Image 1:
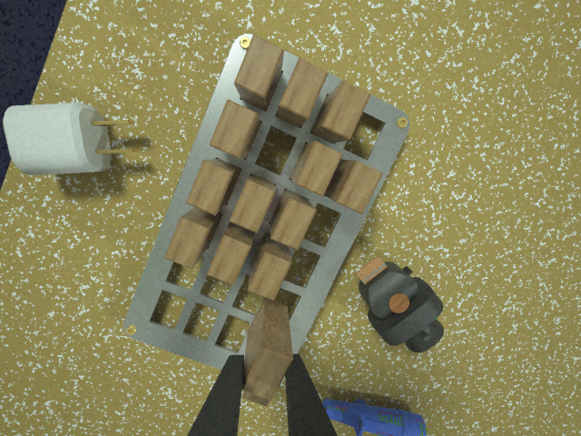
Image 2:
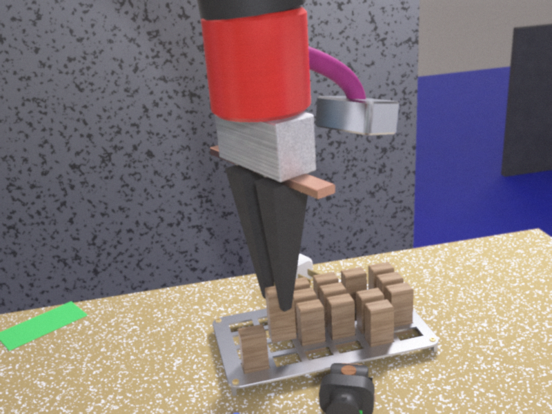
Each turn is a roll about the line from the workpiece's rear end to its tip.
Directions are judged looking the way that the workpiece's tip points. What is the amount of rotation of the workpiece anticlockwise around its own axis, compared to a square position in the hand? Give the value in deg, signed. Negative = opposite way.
-24
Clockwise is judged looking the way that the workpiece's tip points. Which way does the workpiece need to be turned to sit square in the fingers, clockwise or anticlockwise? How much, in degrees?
anticlockwise, 24 degrees
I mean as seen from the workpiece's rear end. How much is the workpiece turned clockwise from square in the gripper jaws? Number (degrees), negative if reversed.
24
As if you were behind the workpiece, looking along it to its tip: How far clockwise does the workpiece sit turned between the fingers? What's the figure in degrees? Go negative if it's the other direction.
24
